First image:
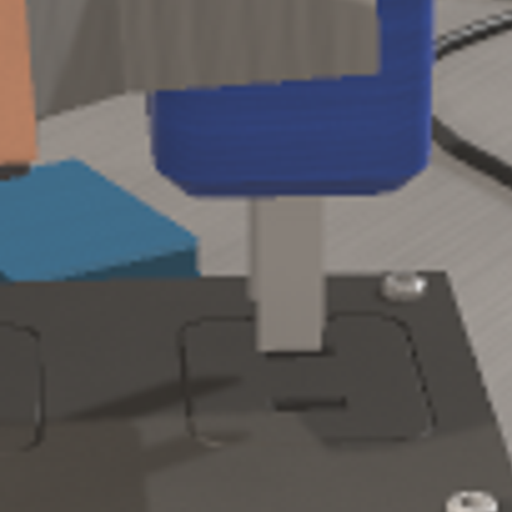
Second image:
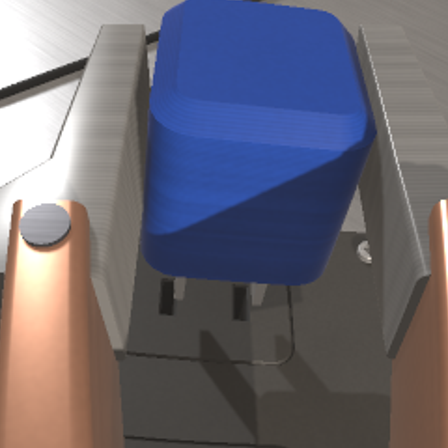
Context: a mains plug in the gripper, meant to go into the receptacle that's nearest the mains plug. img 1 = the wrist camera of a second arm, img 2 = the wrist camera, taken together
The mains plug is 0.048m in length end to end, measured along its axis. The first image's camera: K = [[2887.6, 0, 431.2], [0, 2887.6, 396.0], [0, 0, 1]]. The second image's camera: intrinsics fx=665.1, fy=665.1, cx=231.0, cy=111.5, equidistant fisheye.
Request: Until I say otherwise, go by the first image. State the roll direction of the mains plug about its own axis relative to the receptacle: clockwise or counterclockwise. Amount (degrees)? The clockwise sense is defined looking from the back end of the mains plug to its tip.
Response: 0°
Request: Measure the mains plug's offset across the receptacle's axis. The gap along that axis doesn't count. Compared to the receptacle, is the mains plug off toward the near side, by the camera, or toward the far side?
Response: Toward the near side, 1.6 mm.
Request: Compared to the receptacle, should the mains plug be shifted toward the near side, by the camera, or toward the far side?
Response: Toward the far side, 1.6 mm.
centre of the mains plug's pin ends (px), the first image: x=284, y=323
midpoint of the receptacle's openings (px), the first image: x=302, y=377
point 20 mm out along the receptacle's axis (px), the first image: x=304, y=197
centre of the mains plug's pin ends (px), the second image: x=217, y=288
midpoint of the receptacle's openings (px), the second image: x=204, y=299
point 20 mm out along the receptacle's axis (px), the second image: x=218, y=226
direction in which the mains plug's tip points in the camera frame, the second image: [-0.13, 0.76, 0.63]
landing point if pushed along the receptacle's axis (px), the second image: x=212, y=310
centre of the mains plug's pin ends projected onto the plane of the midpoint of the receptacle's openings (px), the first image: x=284, y=383
